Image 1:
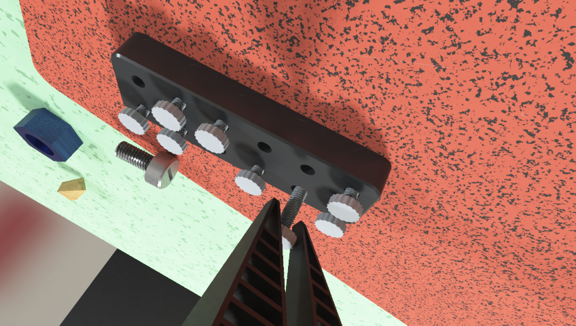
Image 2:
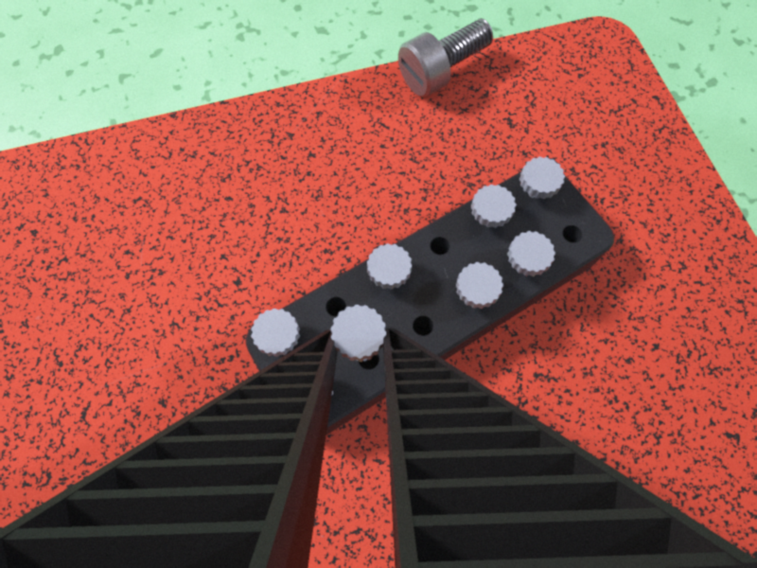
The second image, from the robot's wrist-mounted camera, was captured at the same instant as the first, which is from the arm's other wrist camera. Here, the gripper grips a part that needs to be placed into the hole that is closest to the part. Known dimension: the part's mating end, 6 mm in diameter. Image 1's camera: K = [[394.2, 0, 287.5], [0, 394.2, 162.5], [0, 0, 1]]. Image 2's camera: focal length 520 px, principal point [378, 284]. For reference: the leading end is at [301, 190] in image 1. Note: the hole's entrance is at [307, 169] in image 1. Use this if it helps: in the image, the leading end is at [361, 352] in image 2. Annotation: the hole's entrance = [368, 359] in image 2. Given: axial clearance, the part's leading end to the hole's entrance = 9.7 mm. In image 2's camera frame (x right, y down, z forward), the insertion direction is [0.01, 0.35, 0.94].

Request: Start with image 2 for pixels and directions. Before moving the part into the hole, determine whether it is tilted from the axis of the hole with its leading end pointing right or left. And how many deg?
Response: 0°
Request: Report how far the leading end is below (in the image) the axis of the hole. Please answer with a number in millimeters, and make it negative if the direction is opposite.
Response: 0.0
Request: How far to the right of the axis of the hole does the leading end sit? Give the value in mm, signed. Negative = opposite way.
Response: -1.9
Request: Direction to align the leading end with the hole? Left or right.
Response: Right
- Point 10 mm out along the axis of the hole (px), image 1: [297, 188]
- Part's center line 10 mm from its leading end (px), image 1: [291, 210]
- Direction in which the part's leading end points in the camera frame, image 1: [0.43, -0.75, 0.50]
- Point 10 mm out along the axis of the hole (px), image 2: [367, 351]
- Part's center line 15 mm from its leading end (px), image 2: [359, 339]
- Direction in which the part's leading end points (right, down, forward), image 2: [0.01, 0.35, 0.94]
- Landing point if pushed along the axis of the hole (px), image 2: [362, 359]
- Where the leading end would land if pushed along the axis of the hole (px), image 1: [310, 172]
